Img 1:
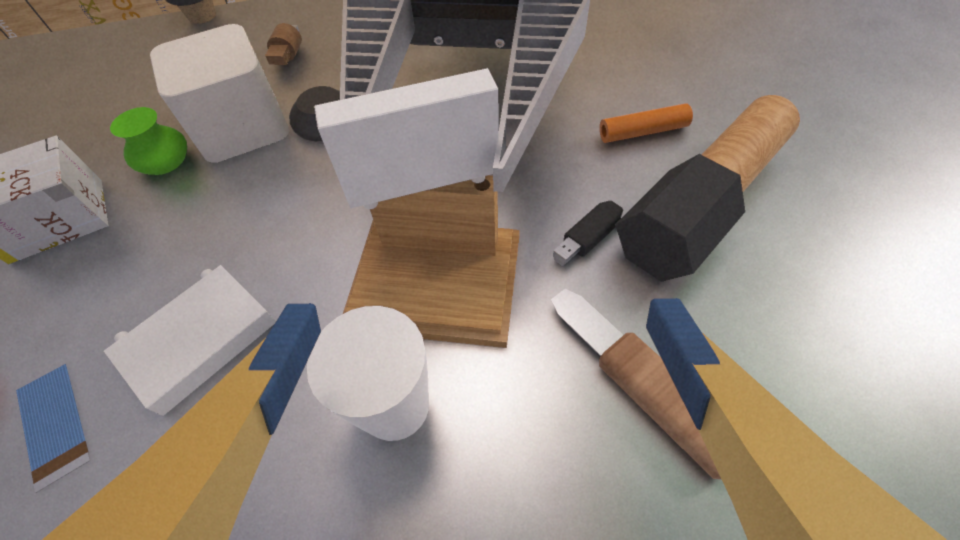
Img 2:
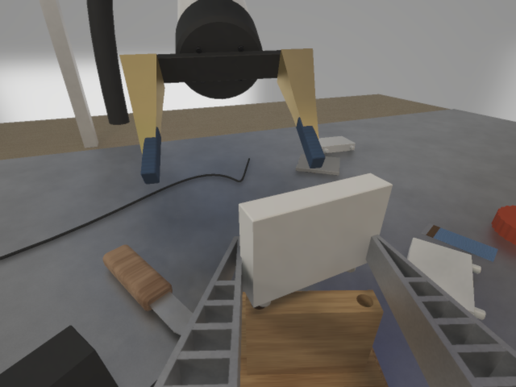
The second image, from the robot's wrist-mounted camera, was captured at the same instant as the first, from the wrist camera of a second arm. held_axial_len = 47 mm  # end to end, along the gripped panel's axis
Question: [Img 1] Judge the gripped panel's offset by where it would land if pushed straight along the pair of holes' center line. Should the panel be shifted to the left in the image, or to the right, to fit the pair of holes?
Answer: It should be shifted to the right.

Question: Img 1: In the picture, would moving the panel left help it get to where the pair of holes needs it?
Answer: No

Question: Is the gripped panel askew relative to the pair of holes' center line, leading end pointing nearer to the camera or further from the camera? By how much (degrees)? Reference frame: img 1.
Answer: 0°

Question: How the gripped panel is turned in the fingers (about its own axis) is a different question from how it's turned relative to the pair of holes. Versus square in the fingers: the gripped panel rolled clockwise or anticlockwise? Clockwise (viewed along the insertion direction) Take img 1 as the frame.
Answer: Anticlockwise

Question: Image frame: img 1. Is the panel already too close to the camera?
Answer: Yes

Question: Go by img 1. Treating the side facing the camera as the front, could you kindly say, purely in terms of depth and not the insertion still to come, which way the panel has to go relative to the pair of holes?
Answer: Toward the back

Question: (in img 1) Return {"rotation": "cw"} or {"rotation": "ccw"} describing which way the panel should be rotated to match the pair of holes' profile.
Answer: {"rotation": "cw"}
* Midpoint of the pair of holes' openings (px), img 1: x=429, y=180
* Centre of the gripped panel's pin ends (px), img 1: x=425, y=191
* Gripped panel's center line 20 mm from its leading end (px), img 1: x=418, y=156
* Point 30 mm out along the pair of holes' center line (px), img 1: x=419, y=126
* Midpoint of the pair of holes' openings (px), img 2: x=312, y=301
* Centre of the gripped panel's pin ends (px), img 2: x=309, y=284
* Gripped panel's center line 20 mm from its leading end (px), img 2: x=313, y=250
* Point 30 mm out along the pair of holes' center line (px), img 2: x=319, y=247
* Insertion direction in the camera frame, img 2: [0.00, 0.88, 0.48]
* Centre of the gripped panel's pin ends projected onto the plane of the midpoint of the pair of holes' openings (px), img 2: x=308, y=287
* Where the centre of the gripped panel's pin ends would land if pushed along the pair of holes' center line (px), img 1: x=425, y=194
